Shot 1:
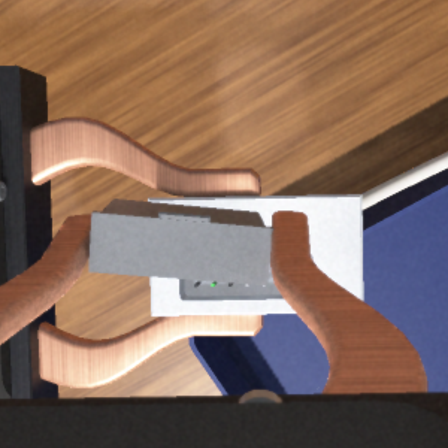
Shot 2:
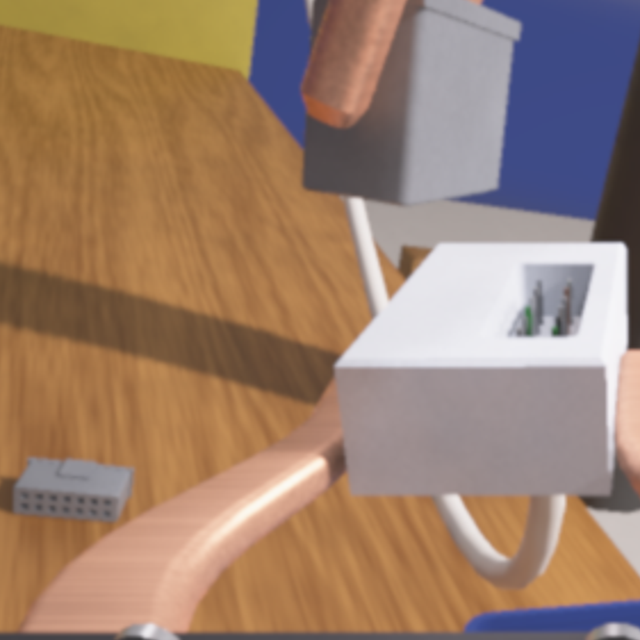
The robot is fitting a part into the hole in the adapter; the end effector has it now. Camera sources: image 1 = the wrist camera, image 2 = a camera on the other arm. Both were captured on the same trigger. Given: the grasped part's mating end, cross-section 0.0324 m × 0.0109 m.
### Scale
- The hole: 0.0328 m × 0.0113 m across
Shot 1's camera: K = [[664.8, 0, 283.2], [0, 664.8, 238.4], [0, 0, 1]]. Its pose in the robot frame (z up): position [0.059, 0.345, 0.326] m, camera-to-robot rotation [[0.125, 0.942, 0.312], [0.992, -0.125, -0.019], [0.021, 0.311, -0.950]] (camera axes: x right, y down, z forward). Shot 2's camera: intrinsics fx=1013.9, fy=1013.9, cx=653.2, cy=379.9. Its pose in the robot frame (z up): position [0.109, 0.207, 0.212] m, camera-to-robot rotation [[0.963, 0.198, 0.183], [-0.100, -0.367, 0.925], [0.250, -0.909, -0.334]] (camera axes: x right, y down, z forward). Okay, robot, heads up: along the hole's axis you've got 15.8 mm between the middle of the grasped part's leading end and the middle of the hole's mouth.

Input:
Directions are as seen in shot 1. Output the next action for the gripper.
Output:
Tilt the part's tail end 7 degrees left and 9 degrees up in the image, pivoting on its leading end. Roll it 7 degrees counterclockwise, as seen from its tail end. Shift the part 0.0124 m right and 0.0123 m down in the image. Then guide it straight in.
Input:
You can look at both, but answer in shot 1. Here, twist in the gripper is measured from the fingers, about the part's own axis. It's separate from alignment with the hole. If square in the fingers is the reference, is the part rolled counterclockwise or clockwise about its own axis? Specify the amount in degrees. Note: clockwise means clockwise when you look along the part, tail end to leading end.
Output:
clockwise, 7 degrees
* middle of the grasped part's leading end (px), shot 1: [185, 229]
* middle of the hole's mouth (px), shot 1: [246, 277]
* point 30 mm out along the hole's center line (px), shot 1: [236, 294]
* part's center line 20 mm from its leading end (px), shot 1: [181, 249]
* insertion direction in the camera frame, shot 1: [0.01, -0.06, 1.00]
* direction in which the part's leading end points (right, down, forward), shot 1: [-0.11, -0.21, 0.97]
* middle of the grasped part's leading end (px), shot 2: [411, 189]
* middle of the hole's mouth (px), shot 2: [543, 295]
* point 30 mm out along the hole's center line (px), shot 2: [531, 47]
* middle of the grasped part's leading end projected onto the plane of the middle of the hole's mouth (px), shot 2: [424, 326]
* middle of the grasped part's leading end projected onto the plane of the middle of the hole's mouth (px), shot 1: [195, 226]
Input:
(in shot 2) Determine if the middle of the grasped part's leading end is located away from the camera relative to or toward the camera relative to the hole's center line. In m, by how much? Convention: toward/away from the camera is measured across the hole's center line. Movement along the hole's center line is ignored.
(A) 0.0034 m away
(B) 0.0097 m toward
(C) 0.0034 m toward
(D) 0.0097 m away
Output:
B
